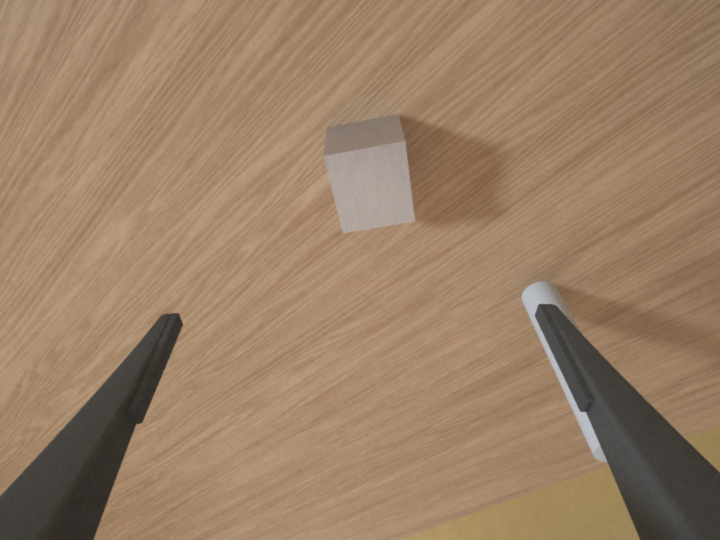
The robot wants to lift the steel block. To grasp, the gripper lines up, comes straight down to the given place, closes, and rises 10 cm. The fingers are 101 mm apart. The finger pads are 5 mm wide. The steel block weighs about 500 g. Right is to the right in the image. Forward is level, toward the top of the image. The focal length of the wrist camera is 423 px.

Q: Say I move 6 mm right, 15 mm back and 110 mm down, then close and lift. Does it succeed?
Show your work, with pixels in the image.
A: Open fingertips: (268, 184) and (466, 179)
Their height above the table: 31 mm
Way in: clear.
The fingers overlap it by 6 mm from their tips.
Width at the pads: 39 mm
Once gripped, the pads press on it about 10° from head-on.
Weight: about 500 g
Center of mass: (370, 174), 2 mm horizontally from the middle of where it's gripped
The pads can hold that.
Answer: Yes

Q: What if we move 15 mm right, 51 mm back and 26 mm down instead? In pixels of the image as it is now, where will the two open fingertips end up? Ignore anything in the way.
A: (271, 361) and (518, 354)

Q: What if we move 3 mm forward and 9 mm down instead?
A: (188, 288) and (528, 280)

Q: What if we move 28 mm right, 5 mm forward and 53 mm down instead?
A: (296, 206) and (564, 200)

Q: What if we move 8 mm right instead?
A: (210, 317) and (564, 308)

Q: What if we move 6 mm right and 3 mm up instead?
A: (198, 325) and (559, 316)

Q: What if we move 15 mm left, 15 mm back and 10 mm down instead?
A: (156, 329) and (466, 322)

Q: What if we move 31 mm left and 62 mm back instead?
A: (142, 435) and (411, 428)

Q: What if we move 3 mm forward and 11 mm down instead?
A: (190, 286) and (526, 277)
